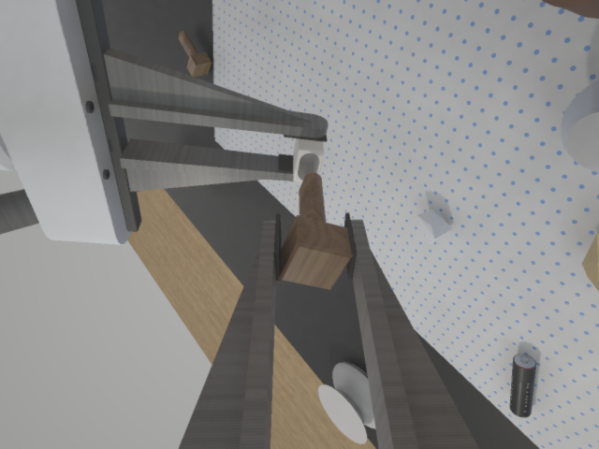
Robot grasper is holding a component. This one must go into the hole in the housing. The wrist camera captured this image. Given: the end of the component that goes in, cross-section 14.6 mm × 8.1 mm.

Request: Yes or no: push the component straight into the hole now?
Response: No. Roll the component 10° counterclockwise, as seen from its tail end. Then slide it straight in.
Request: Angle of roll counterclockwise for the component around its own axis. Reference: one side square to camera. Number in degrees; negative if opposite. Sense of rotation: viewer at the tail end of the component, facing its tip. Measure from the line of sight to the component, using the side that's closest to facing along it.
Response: -23
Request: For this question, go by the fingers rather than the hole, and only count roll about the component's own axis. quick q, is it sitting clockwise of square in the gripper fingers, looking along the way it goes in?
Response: yes
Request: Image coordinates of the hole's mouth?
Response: x=308, y=167
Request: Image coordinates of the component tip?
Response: x=310, y=185
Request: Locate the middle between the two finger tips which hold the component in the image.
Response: x=312, y=227
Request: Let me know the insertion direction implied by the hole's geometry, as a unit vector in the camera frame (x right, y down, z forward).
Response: [-0.01, -0.68, 0.73]
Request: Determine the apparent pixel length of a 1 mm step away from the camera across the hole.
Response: 1.8
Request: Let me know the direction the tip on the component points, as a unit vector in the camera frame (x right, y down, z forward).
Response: [-0.01, -0.68, 0.73]
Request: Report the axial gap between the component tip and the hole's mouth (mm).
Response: 13.7 mm
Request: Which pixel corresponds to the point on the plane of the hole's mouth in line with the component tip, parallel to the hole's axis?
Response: x=309, y=168
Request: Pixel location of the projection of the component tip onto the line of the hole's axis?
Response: x=309, y=185
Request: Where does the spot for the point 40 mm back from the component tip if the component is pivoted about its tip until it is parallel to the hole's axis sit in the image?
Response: x=314, y=251
